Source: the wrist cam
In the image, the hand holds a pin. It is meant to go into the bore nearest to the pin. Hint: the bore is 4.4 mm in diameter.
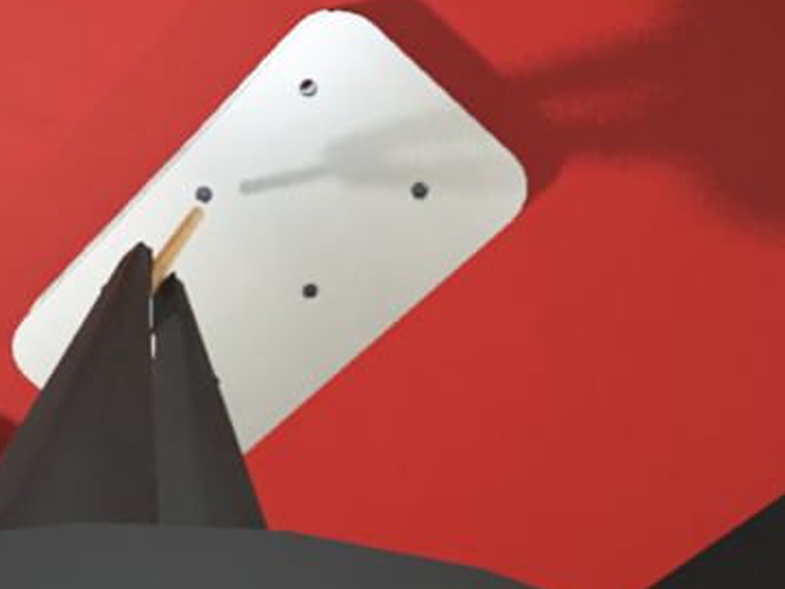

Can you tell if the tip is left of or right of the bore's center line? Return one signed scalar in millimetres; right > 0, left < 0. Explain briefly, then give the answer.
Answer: Tip at [197, 213], bore at [203, 194]
Gap along the axis ≈ 16.6 mm
Pushed straight in, it lands at [201, 194]
Its miss has a component of 2.6 px left
Scale that way ≈ 3.63 px/mm
Offset = 2.6 / 3.63 = 0.7 mm
Answer: -0.7
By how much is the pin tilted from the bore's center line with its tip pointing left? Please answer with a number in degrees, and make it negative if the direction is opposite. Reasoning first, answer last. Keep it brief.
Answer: Tip at [197, 213]
30 mm back along its center line: [167, 256]
If it were straight, that would be at [187, 259]
The difference has a component of 20.1 px left
At about 4.73 px/mm, that's 20.1 / 4.73 = 4.2 mm
Its rear end leans asin(4.2 / 30) = 8° that way, so its tip points right
Answer: -8
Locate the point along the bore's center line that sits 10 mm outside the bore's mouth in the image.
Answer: [201, 206]
